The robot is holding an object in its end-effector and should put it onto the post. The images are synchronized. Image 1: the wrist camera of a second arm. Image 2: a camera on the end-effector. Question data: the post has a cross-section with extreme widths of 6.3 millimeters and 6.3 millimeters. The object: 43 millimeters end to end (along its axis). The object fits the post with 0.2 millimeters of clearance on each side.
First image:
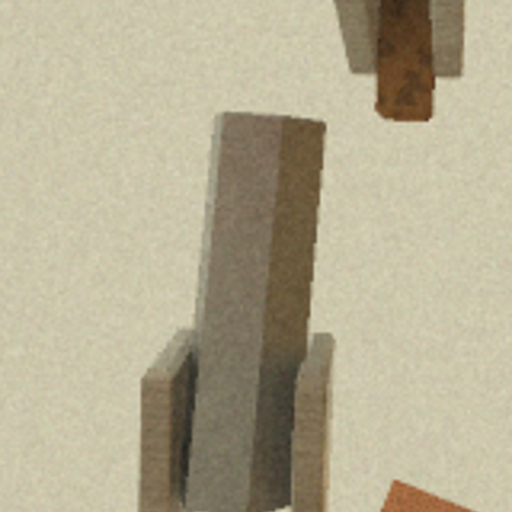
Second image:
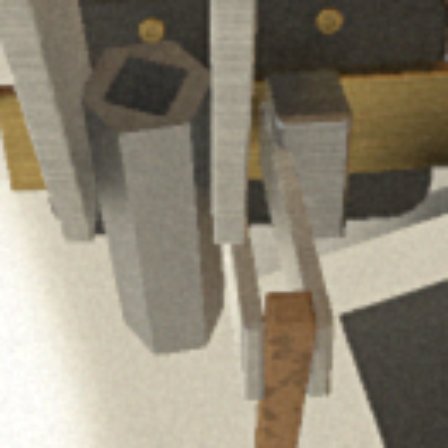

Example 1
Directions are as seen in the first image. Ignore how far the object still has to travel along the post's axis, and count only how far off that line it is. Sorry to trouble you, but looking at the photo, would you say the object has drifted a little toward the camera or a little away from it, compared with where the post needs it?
away

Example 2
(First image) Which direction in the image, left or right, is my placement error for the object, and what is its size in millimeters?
Left, 15.4 mm

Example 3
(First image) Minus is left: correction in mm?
15.4 mm

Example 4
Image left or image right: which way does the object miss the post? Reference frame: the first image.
Image left

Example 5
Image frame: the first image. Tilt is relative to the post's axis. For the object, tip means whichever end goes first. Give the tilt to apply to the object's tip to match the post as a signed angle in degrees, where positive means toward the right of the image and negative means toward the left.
-1.8°
